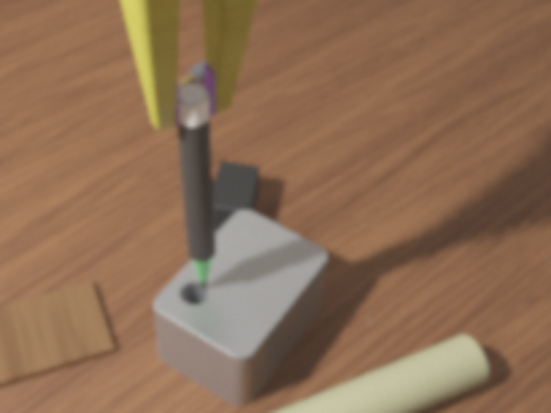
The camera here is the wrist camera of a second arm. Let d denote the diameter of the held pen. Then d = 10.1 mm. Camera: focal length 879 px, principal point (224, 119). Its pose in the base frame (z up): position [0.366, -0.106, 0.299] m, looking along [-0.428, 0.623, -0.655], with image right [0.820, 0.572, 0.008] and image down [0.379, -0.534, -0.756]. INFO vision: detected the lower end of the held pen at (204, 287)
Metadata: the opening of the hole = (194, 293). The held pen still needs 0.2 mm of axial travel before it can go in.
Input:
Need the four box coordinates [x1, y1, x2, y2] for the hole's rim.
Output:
[179, 281, 209, 305]
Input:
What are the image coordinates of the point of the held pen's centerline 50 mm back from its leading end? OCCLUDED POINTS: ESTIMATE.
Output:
(198, 197)
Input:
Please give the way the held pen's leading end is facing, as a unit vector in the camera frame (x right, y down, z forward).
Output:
[0.02, 0.72, 0.69]
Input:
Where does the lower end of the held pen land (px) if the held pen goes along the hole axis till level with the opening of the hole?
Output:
(204, 287)
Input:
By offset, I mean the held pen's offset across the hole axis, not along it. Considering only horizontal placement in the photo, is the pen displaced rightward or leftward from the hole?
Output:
It's displaced rightward.
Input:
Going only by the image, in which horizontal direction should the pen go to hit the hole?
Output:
Leftward
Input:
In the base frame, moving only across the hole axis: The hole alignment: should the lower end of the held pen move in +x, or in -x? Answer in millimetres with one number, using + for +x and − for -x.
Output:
-1.6
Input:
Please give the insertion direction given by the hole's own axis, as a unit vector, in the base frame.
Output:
[0.00, 0.00, -1.00]
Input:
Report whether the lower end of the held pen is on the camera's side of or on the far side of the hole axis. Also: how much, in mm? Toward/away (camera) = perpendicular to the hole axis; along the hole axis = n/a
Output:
far side, 2.3 mm
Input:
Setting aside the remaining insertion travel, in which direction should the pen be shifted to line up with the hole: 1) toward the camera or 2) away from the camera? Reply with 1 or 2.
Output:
1
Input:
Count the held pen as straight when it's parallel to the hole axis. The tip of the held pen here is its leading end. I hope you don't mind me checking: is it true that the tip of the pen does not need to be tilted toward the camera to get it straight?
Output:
No
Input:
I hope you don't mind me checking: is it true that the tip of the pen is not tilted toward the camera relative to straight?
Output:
Yes
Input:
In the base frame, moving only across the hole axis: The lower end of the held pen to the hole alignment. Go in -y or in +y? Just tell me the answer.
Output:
-y
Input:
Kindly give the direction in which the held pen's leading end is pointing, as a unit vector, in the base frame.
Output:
[0.00, 0.06, -1.00]
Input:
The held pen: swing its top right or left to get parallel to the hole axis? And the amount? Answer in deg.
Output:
right, 2°
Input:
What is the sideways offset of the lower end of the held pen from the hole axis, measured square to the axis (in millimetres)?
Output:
4.4 mm
